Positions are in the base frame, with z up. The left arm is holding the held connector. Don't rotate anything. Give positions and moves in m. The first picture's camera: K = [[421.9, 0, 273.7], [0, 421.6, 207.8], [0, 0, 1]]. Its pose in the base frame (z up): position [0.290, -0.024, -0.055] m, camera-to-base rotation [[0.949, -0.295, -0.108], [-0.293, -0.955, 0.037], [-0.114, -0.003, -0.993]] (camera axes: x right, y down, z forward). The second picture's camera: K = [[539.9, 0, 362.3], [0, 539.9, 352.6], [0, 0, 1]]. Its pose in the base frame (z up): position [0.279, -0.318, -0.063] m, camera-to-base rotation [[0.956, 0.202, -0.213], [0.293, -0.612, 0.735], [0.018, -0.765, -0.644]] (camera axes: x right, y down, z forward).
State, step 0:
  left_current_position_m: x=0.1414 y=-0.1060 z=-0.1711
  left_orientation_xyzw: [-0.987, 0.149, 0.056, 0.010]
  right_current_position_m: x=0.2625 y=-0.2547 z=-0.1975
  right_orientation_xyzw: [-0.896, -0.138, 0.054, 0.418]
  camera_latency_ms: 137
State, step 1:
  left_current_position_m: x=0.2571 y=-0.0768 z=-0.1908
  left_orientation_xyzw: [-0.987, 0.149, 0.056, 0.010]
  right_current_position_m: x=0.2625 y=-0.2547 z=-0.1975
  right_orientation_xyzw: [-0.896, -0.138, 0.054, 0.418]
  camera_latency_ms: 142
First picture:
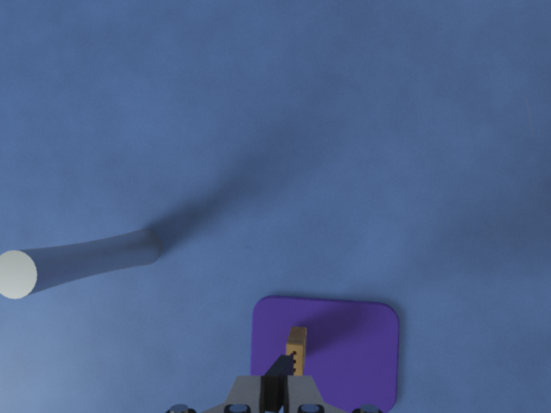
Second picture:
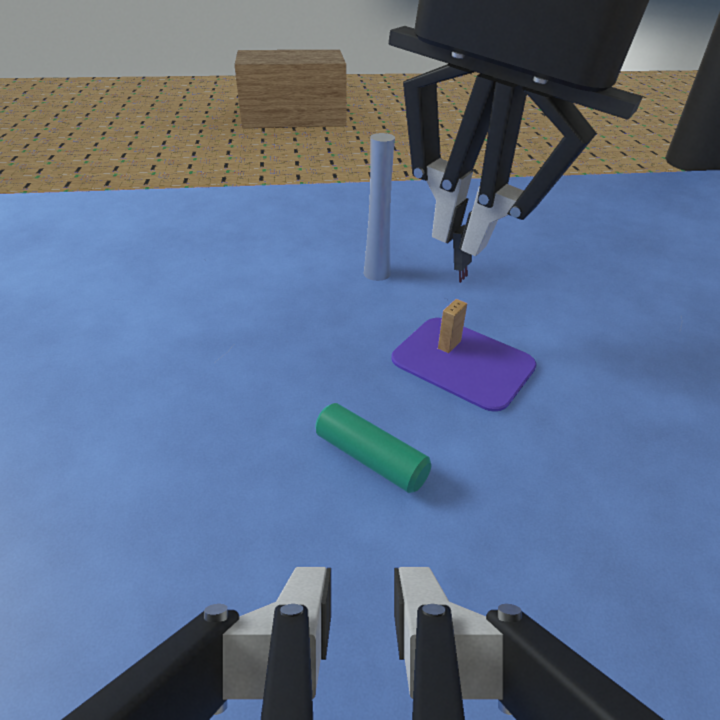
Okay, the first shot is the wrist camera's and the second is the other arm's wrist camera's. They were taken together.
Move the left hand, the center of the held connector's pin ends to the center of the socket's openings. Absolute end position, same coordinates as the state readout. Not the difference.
x=0.2556 y=-0.0810 z=-0.2054

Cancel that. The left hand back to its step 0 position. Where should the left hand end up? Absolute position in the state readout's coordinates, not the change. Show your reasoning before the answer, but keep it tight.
Now at x=0.2571 y=-0.0768 z=-0.1908
Move by x=-0.1157 y=-0.0292 z=0.0197
x: 0.2571 - 0.1157 = 0.1414
y: -0.0768 - 0.0292 = -0.1060
z: -0.1908 + 0.0197 = -0.1711
So: x=0.1414 y=-0.1060 z=-0.1711
